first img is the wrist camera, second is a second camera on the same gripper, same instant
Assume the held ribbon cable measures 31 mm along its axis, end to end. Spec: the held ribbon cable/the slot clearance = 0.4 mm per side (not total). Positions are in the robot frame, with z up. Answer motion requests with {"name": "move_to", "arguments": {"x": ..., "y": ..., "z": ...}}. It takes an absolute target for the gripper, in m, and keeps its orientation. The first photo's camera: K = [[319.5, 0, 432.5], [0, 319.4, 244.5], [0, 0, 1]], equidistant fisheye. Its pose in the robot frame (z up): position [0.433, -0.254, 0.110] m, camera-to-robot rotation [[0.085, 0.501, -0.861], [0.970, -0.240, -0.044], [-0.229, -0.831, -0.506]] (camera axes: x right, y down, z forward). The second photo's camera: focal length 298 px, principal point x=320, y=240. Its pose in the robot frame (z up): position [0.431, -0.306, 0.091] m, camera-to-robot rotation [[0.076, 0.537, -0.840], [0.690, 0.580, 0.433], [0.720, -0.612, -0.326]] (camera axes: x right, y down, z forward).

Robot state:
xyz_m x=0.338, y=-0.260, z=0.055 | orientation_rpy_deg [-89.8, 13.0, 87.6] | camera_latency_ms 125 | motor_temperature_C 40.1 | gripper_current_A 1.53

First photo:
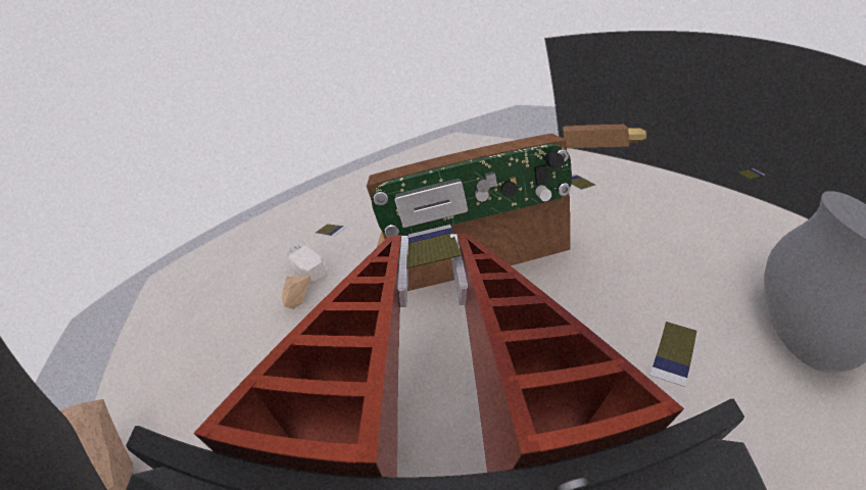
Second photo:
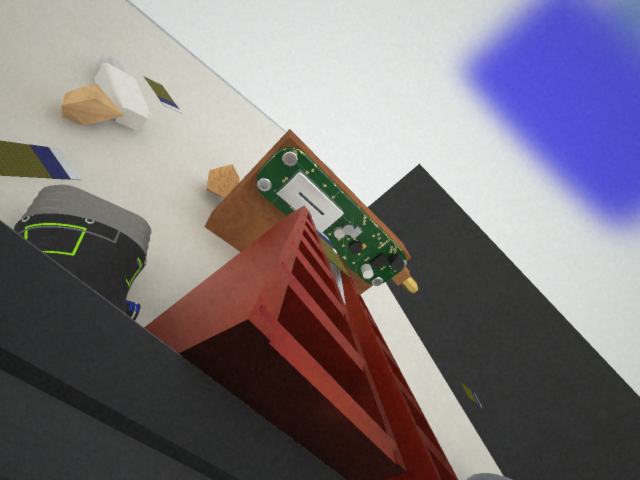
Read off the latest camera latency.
125 ms
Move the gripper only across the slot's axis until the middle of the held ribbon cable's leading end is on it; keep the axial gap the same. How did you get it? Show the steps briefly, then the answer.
Now at x=0.338, y=-0.260, z=0.055
Move by x=0.000, y=0.003, z=-0.002
x: 0.338 + 0.000 = 0.338
y: -0.260 + 0.003 = -0.257
z: 0.055 - 0.002 = 0.053
Answer: {"name": "move_to", "arguments": {"x": 0.338, "y": -0.257, "z": 0.053}}
